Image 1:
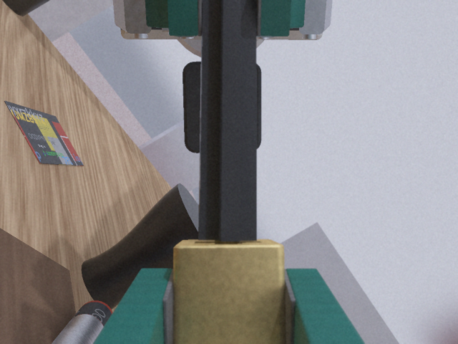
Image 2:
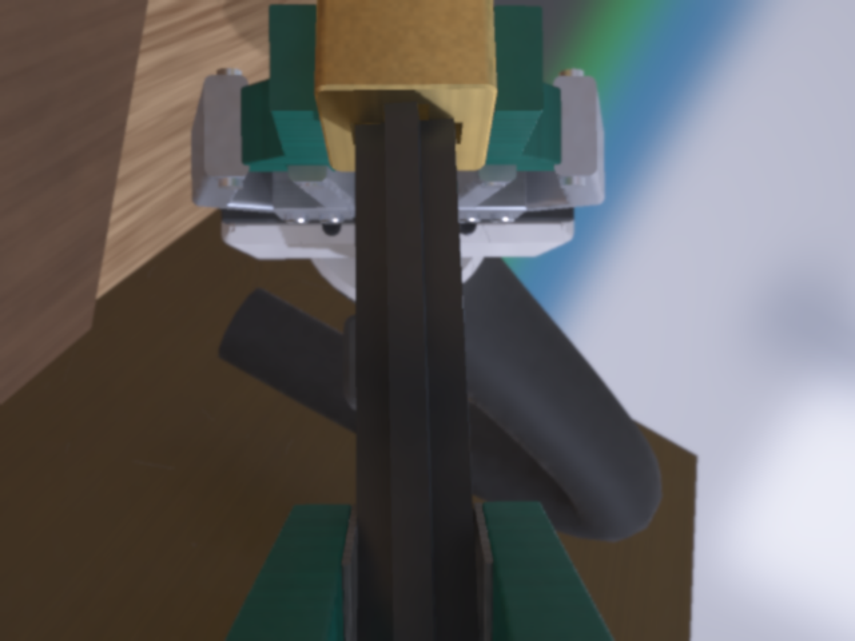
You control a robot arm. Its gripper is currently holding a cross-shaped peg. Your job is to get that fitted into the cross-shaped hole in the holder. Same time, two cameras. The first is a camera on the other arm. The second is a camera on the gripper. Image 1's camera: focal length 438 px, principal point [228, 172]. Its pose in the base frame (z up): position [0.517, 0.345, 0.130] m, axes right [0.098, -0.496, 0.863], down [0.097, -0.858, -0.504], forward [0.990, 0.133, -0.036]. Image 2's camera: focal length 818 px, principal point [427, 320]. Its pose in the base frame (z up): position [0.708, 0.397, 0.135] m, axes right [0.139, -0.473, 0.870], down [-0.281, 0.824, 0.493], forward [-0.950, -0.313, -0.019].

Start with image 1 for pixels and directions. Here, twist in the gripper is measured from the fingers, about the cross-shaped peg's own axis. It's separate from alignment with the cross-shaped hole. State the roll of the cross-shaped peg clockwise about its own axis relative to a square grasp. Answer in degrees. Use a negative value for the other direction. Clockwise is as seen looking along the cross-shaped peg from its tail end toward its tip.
-5
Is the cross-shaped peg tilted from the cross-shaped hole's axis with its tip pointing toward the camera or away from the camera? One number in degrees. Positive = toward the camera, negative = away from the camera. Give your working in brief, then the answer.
If it were straight, the cross-shaped peg would be seen about 87° from end-on
It's seen about 88° from end-on
Its tail end leans 88 - 87 = 1° away from the camera, so its tip points toward the camera
Answer: 1
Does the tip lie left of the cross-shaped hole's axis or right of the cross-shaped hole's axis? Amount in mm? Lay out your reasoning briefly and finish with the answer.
Tip at [227, 240], cross-shaped hole at [227, 242]
Gap along the axis ≈ 0.3 mm
Pushed straight in, it lands at [227, 241]
Its miss has a component of 0.6 px left
Scale that way ≈ 4.54 px/mm
Offset = 0.6 / 4.54 = 0.1 mm
Answer: 0.1 mm left
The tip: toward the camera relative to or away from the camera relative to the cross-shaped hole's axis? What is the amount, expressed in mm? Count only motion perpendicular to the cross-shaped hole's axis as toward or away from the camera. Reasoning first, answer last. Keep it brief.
Image 1: tip at [227, 240], cross-shaped hole at [227, 242]
Image 2: tip at [405, 129], cross-shaped hole at [406, 134]
Let g be the gap along the axis, d the offset away from image 1's camera, and s the offset to the right in image 1
s ≈ -0.1 mm
In image 1 it looks 0.4 mm out along the axis: 1.0 g + 0.06 d = 0.4
In image 2 it looks -0.5 mm out along the axis: 0.87 g - 0.49 d + 0.01 s = -0.5
Solving: g = 0.3 mm, d = 1.6 mm
Answer: 1.6 mm away
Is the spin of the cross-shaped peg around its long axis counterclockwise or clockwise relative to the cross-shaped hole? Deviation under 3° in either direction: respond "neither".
Counterclockwise
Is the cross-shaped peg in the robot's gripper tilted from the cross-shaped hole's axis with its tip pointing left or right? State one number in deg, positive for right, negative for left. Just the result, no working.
-1
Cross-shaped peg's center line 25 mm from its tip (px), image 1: [227, 129]
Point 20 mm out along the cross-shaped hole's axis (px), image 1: [227, 151]
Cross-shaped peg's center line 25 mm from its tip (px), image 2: [410, 314]
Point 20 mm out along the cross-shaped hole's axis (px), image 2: [407, 278]
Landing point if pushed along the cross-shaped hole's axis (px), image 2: [405, 127]
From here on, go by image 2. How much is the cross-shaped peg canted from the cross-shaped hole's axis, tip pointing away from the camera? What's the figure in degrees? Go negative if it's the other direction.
1
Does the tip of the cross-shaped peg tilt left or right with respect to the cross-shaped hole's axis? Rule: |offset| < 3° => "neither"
neither
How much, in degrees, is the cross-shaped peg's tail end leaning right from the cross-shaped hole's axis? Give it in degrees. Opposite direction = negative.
1
